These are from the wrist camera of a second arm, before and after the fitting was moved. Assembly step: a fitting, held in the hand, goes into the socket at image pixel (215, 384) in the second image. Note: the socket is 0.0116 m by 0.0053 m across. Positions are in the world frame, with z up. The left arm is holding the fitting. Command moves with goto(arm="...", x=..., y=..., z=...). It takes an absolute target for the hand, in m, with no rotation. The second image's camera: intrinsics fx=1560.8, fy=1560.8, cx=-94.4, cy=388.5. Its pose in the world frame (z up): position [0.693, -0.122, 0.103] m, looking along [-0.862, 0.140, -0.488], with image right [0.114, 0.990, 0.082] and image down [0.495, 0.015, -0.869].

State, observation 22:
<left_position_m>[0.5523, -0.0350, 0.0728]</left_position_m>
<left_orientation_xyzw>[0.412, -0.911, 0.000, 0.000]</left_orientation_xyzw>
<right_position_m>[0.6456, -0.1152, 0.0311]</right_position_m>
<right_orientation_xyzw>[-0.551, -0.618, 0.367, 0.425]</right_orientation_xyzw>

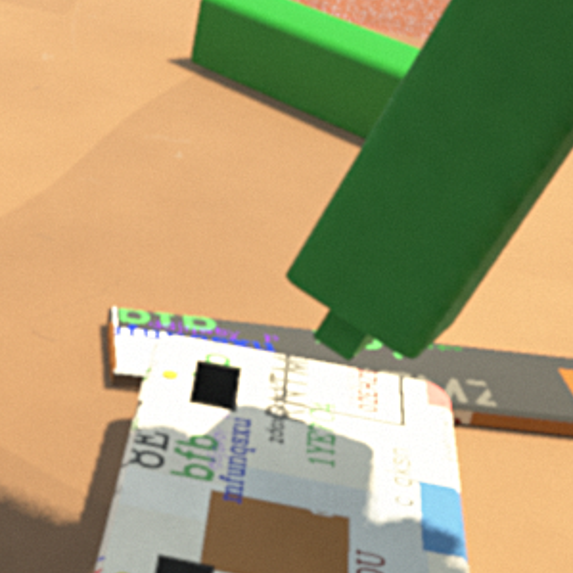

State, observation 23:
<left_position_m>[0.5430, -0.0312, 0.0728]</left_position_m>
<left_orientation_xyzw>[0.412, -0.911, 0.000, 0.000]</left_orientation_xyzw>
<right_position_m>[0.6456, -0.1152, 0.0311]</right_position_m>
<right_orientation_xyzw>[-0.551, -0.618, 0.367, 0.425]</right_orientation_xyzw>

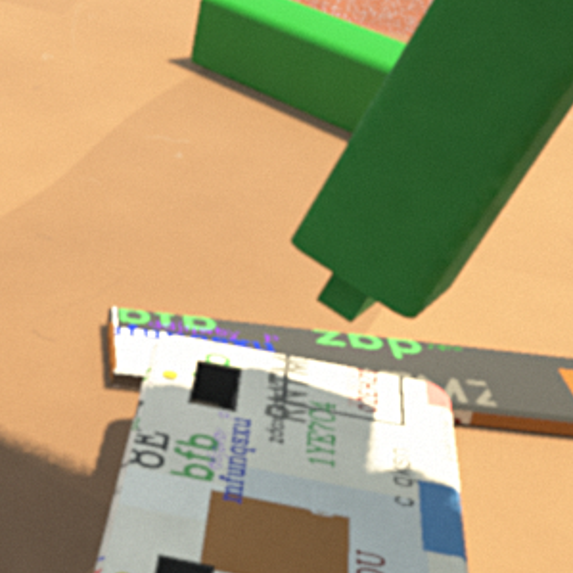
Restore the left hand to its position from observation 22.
goto(arm="left", x=0.5523, y=-0.0350, z=0.0728)

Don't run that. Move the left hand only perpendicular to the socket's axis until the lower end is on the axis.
goto(arm="left", x=0.5384, y=-0.0435, z=0.0728)
